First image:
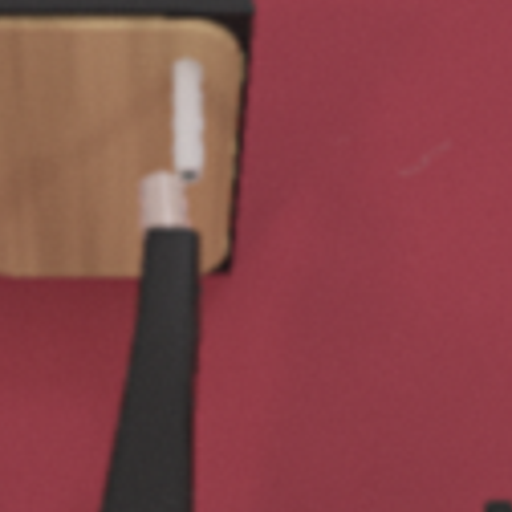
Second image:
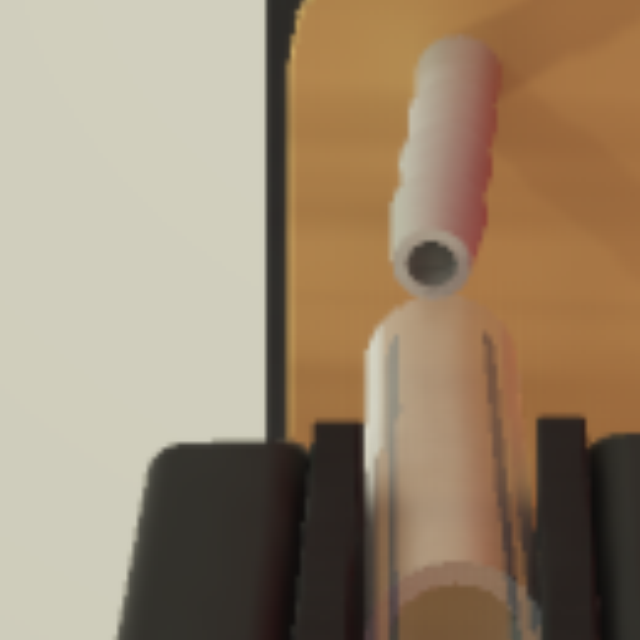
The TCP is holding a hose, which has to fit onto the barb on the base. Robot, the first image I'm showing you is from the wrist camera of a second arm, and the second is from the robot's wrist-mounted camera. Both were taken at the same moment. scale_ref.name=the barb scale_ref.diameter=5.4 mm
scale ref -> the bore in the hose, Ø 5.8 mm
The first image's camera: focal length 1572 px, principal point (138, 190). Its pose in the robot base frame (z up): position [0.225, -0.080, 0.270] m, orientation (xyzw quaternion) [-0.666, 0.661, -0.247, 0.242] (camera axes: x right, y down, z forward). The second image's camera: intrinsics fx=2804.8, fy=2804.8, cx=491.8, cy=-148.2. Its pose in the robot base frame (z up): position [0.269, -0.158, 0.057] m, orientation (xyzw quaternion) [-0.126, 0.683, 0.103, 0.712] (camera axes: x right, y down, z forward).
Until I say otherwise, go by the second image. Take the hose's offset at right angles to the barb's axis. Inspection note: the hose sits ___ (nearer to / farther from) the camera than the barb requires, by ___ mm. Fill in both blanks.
Farther from, 5 mm
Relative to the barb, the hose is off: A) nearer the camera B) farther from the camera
B
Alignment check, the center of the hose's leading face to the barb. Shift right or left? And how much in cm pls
Left, 0.1 cm
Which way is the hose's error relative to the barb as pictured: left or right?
Right
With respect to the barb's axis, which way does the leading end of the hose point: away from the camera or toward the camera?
Away
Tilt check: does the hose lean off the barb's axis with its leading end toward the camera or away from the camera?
Away
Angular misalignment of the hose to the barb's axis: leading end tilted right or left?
Left
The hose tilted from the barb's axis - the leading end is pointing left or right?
Left
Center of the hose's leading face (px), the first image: (161, 185)
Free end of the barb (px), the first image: (188, 175)
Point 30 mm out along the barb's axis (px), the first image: (191, 316)
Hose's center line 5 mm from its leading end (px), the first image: (163, 209)
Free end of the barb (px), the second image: (431, 264)
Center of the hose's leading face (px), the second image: (441, 361)
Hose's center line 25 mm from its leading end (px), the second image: (453, 605)
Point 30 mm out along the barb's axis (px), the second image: (385, 582)
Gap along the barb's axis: 0.2 cm
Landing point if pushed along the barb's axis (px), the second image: (443, 344)
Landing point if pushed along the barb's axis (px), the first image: (161, 177)
